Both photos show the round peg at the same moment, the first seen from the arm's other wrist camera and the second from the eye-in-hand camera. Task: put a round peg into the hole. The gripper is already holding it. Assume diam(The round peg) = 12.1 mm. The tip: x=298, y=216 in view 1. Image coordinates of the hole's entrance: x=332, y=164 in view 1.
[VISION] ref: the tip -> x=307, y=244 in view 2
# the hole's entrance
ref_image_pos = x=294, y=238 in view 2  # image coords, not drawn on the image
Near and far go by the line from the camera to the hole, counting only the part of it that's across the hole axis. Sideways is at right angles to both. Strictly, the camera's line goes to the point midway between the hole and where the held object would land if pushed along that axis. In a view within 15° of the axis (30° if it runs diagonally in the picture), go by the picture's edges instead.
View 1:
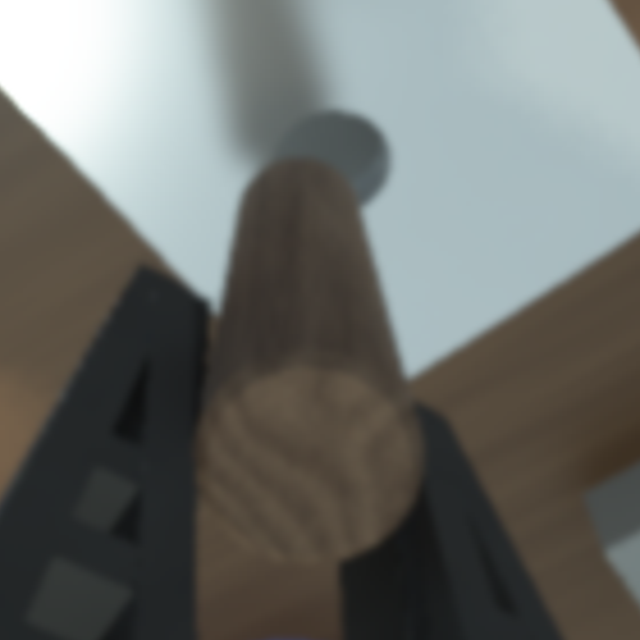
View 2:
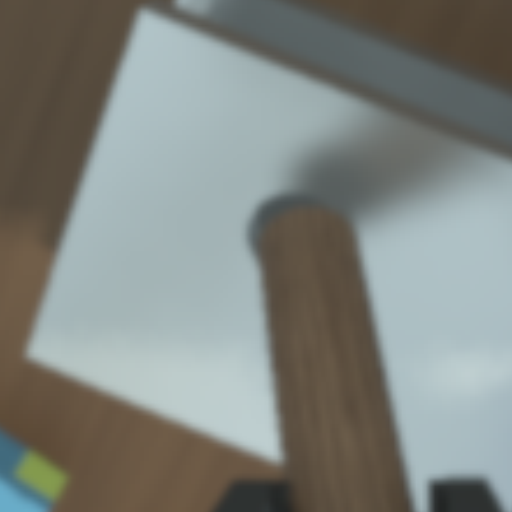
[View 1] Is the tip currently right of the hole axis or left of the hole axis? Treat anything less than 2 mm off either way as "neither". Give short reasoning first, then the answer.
Tip at x=298, y=216, hole at x=332, y=164
Gap along the axis ≈ 8.7 mm
Pushed straight in, it lands at x=290, y=175
Its miss has a component of 43.0 px left
Scale that way ≈ 9.69 px/mm
Offset = 43.0 / 9.69 = 4.4 mm
So: left
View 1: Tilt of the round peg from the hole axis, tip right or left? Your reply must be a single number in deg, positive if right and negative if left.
1
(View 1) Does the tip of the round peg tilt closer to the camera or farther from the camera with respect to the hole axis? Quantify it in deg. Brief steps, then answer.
If it were straight, the round peg would be seen about 30° from end-on
It's seen about 11° from end-on
Its tail end leans 30 - 11 = 19° closer to the camera, so its tip points farther from the camera
So: 19° farther
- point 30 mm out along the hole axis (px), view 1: x=372, y=327
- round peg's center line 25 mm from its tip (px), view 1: x=301, y=277
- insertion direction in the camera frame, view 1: [-0.08, -0.50, 0.86]
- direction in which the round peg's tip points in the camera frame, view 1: [0.01, -0.20, 0.98]
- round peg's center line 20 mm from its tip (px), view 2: x=325, y=353
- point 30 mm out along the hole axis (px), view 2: x=249, y=349
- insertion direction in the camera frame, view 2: [0.09, -0.28, 0.96]
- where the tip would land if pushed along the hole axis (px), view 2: x=318, y=215
